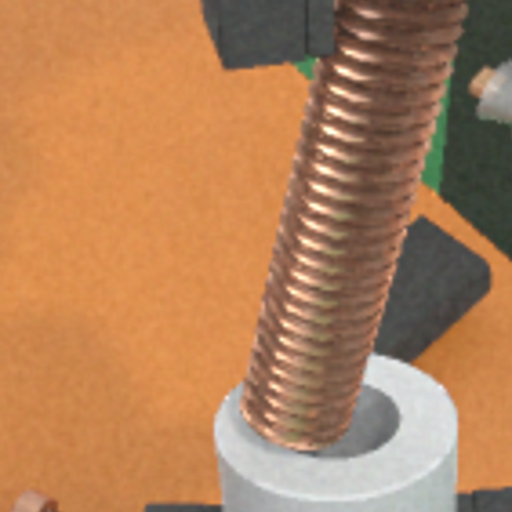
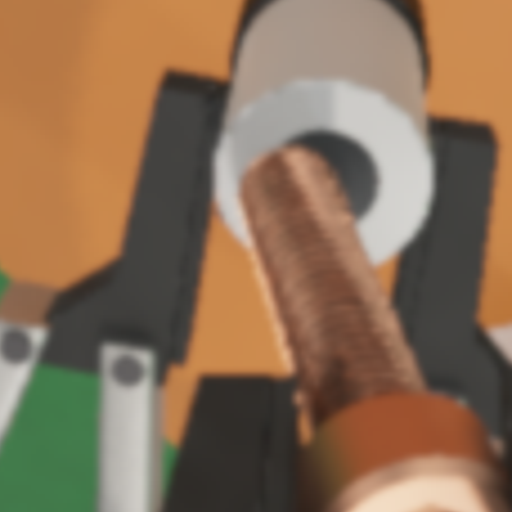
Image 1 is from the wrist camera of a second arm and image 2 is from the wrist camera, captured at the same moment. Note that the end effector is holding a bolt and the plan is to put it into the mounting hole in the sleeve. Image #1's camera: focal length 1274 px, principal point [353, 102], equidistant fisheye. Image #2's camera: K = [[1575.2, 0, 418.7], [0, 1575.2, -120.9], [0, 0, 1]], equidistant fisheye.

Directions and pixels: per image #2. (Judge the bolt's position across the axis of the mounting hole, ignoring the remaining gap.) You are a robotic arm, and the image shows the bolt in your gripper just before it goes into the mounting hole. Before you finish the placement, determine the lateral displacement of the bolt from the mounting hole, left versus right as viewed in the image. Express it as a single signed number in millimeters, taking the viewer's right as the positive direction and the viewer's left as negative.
-4.3 mm

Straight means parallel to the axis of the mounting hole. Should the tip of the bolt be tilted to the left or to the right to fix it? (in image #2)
The tip should be tilted to the right.

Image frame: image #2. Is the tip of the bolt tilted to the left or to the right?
The tip is tilted to the left.

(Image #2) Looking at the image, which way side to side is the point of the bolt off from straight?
Left

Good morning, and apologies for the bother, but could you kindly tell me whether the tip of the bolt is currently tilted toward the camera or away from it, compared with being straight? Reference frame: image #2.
Toward
